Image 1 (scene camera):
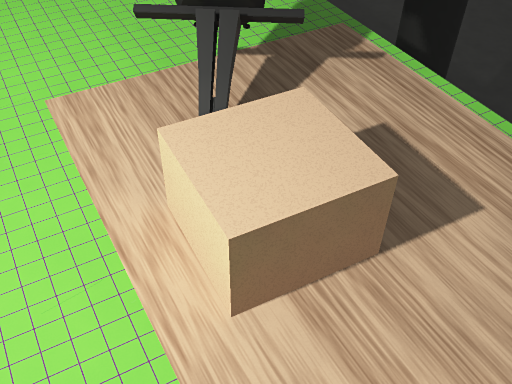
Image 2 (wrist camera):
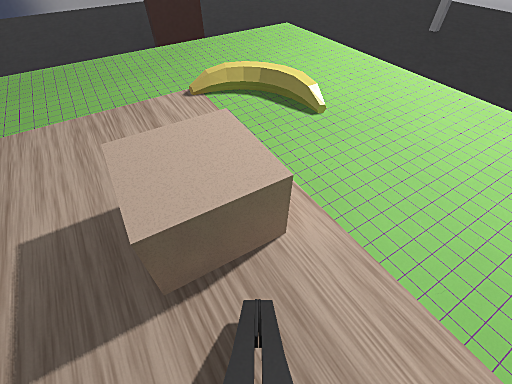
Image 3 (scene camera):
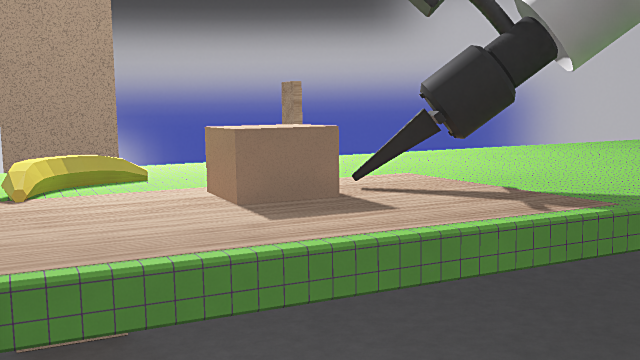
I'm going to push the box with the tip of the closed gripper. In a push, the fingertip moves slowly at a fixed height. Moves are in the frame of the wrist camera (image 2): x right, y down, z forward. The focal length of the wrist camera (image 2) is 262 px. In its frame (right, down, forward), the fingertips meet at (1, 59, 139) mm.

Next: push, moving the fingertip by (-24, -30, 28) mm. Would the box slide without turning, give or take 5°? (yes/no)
yes
